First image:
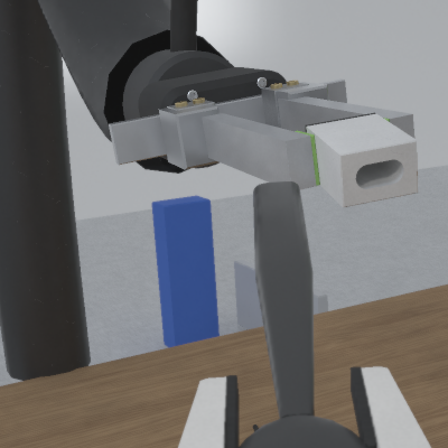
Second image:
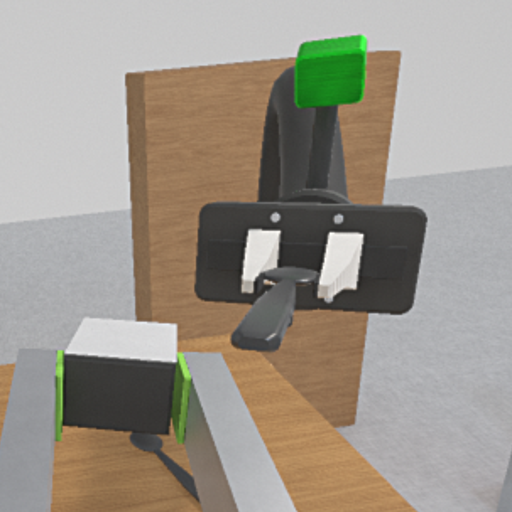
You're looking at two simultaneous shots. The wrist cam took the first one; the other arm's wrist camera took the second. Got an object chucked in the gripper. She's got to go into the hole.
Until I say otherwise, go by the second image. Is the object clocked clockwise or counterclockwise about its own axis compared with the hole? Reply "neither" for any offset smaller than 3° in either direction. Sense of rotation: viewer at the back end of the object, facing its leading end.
neither

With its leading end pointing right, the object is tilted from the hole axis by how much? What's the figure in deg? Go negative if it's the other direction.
-12.7

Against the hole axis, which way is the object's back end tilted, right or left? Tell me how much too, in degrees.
right, 12.7°

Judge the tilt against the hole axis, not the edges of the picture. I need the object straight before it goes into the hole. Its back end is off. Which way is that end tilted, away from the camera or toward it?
Away from the camera.

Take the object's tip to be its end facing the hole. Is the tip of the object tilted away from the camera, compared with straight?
No
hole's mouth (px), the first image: (379, 174)
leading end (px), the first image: (276, 187)
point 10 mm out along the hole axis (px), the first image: (391, 183)
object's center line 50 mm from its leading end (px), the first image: (282, 256)
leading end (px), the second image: (253, 344)
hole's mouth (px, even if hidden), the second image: (128, 350)
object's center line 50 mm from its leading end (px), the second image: (271, 311)
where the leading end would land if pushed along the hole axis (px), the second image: (254, 347)
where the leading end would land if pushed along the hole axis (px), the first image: (273, 183)

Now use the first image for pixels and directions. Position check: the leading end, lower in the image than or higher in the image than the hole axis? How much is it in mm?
lower, 0.3 mm
